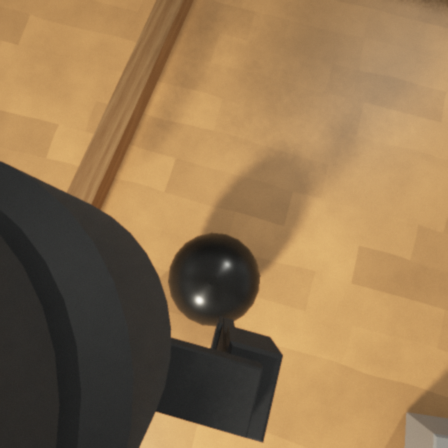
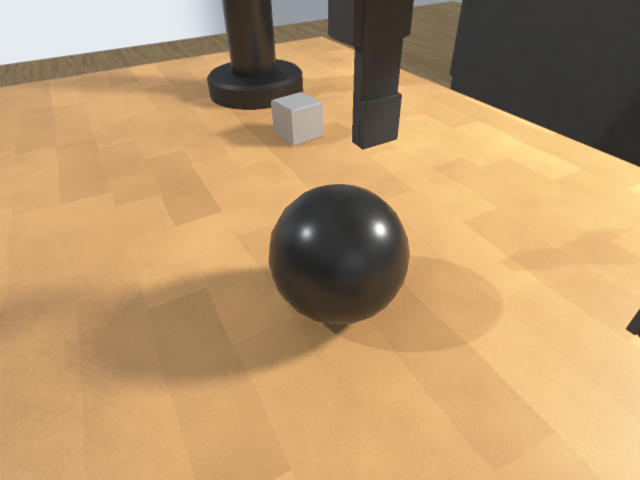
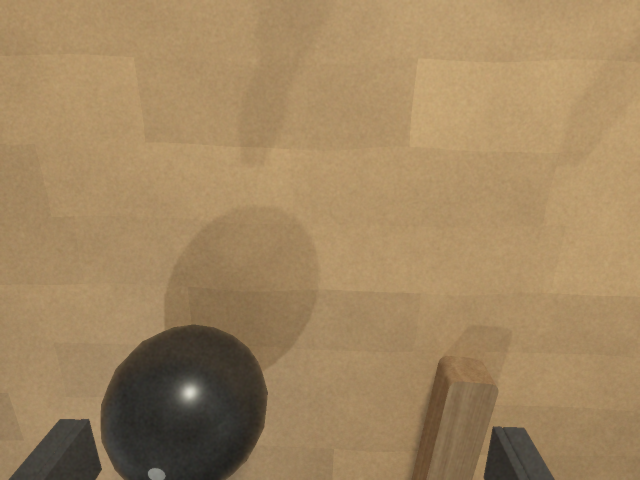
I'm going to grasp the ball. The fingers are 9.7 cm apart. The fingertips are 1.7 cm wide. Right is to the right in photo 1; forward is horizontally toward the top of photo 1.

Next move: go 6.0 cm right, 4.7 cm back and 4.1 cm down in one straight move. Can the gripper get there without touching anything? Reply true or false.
true
